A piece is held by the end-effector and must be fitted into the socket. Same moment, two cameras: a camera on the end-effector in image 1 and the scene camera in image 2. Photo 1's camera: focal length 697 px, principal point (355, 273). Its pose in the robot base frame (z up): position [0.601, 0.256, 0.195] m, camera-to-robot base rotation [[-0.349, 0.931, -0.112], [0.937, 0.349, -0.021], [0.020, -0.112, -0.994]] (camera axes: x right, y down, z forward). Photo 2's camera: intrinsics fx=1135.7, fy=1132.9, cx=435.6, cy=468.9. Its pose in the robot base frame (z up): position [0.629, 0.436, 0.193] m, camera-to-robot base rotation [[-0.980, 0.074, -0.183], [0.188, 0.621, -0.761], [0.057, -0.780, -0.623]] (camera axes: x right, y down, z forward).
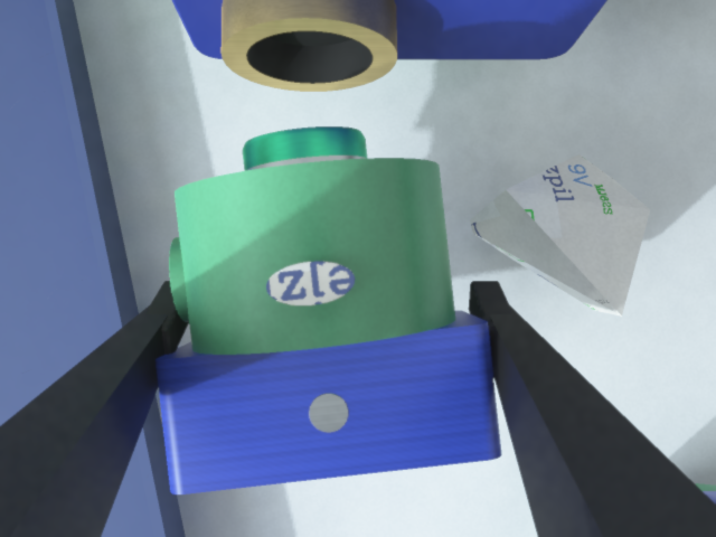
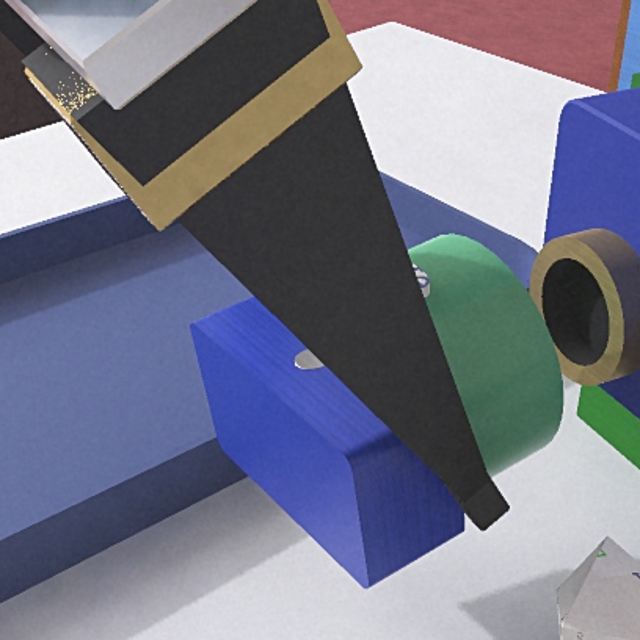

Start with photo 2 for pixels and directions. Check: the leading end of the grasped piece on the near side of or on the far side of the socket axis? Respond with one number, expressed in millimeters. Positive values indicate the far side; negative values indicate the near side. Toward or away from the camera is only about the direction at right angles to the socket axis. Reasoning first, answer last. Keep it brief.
Photo 2: tip at (513, 331), socket at (574, 312)
Photo 1: tip at (303, 139), socket at (310, 59)
Let g be the gap along the axis, d the offset away from photo 2's camera, and s the offset downward in photo 2
s ≈ 0.3 mm
In photo 2 it looks 13.6 mm out along the axis: 0.82 g + 0.58 d = 13.6
In photo 1 it looks -1.3 mm across the axis (right is positive): -0.76 d + 0.65 s = -1.3
Solving: g = 15.2 mm, d = 2.0 mm
Answer: 2.0

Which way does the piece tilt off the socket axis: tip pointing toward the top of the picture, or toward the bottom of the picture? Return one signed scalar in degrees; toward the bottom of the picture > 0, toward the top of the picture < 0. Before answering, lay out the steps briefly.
Tip at (513, 331)
50 mm back along its center line: (319, 430)
If it were straight, that would be at (303, 391)
The difference has a component of 41.4 px toward the bottom of the picture
At about 5.11 px/mm, that's 41.4 / 5.11 = 8.1 mm
Its rear end leans asin(8.1 / 50) = 9° that way, so its tip points toward the top of the picture
Answer: -9
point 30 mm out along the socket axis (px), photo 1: (310, 213)
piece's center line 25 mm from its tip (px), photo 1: (318, 269)
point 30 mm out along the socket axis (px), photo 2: (459, 345)
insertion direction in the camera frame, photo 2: [0.85, -0.29, 0.44]
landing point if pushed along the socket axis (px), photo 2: (569, 315)
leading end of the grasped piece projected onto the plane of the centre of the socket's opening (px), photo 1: (303, 62)
